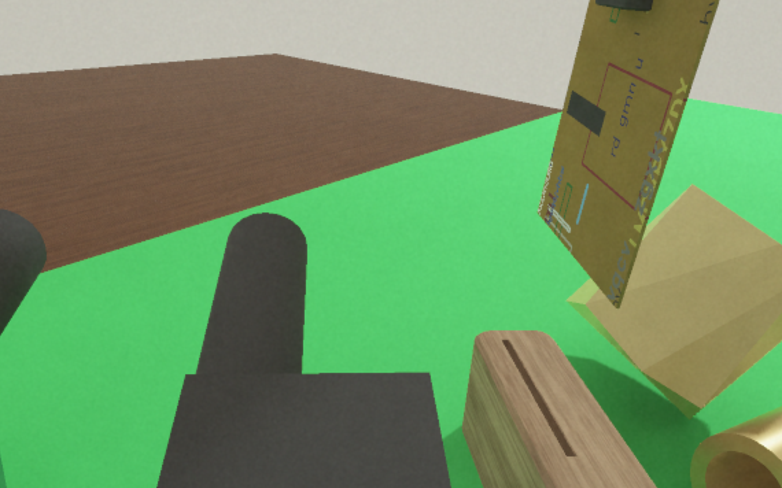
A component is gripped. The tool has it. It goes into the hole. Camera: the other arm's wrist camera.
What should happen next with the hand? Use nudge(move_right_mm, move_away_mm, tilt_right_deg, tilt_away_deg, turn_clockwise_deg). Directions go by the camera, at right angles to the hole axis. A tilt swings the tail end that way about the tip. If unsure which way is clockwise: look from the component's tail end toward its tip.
nudge(-3.1, -1.5, -4, 1, 0)
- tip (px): (572, 254)
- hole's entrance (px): (534, 390)
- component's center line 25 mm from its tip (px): (598, 162)
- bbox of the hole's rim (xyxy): [501, 339, 575, 455]
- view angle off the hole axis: 57°
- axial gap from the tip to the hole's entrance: 41.5 mm
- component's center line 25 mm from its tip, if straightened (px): (591, 160)
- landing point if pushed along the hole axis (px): (545, 389)
